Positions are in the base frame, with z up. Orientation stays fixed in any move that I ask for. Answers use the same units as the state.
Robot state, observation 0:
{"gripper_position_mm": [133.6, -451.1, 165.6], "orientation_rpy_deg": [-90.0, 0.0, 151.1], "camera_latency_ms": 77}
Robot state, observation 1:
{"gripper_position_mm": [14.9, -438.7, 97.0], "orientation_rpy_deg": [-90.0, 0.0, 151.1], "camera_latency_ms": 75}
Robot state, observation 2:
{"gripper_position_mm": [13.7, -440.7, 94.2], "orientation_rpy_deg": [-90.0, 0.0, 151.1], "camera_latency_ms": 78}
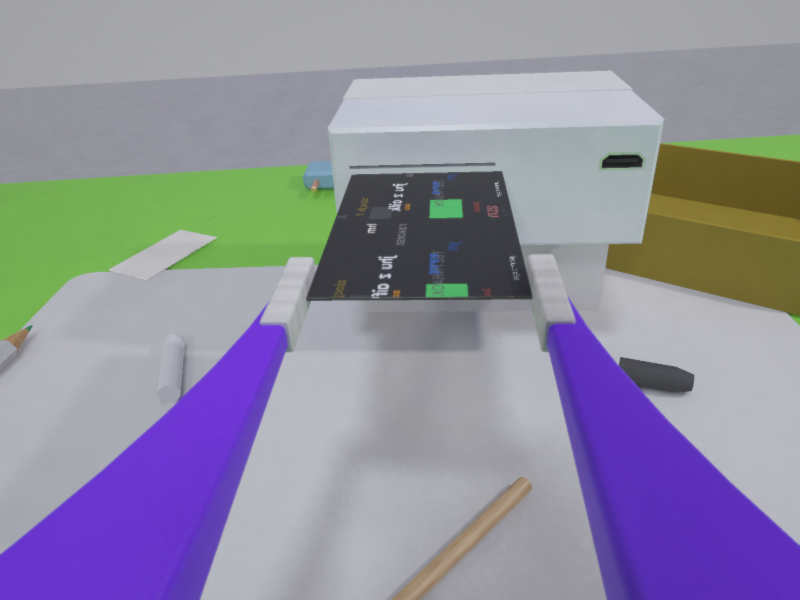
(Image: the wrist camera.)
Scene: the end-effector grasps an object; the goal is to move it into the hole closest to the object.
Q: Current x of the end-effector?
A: 13.7
